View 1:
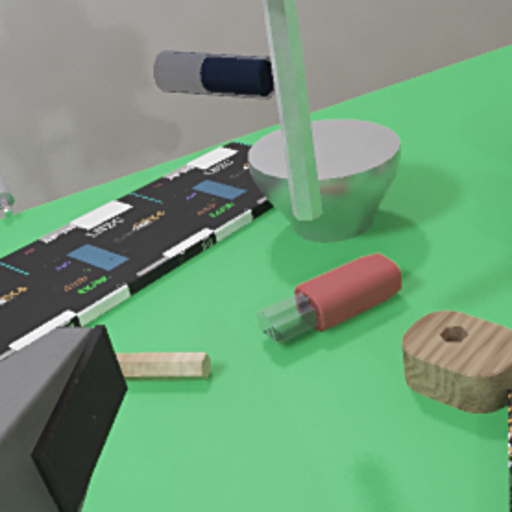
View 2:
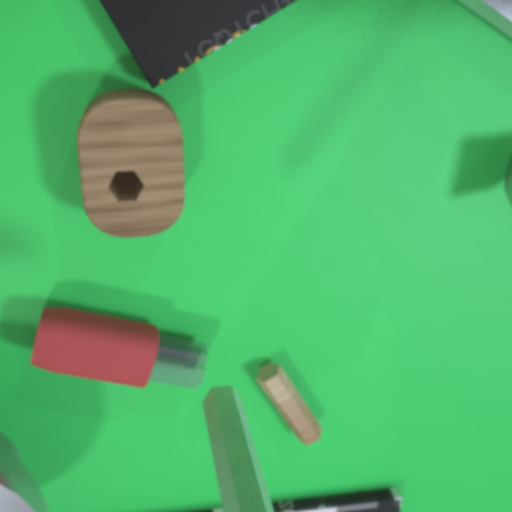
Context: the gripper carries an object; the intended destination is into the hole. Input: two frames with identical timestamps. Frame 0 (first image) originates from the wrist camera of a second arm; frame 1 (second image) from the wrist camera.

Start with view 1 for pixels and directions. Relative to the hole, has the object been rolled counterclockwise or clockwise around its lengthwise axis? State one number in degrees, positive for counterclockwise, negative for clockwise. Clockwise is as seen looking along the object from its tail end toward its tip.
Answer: 0
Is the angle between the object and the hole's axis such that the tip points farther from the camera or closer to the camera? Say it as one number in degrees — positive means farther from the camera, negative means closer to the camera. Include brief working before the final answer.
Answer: If it were straight, the object would be seen about 63° from end-on
It's seen about 63° from end-on
Its tail end leans 63 - 63 = 0°
=> 0
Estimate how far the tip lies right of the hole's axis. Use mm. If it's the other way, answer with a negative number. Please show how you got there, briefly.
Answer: Tip at [308, 215], hole at [454, 333]
Gap along the axis ≈ 38.5 mm
Pushed straight in, it lands at [323, 330]
Its miss has a component of 129.7 px left
Scale that way ≈ 3.42 px/mm
Offset = 129.7 / 3.42 = 37.9 mm
=> -37.9
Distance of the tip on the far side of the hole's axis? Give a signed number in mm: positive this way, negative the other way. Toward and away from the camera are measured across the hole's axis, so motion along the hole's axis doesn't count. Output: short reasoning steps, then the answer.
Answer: View 1: tip at [308, 215], hole at [454, 333]
View 2: tip at [221, 398], hole at [125, 186]
Let g be the gap along the axis, d the offset away from view 1's camera, and s the offset to the right in view 1
s ≈ -38.0 mm
In view 1 it looks 33.6 mm out along the axis: 0.8 g + 0.59 d + 0.06 s = 33.6
In view 2 it looks 18.8 mm across the axis (right is positive): -0.75 d - 0.66 s = 18.8
Solving: g = 38.7 mm, d = 8.4 mm
=> 8.4
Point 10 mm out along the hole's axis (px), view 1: [452, 305]
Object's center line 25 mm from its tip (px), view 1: [296, 130]
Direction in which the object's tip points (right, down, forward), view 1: [0.04, 0.88, 0.47]
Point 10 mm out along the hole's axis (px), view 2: [126, 199]
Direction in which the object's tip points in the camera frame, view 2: [-0.10, -0.38, 0.92]
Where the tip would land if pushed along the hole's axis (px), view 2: [199, 308]
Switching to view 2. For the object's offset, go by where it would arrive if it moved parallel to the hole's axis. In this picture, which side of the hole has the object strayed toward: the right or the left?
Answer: It has strayed toward the right.
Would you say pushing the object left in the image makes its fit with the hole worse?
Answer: No
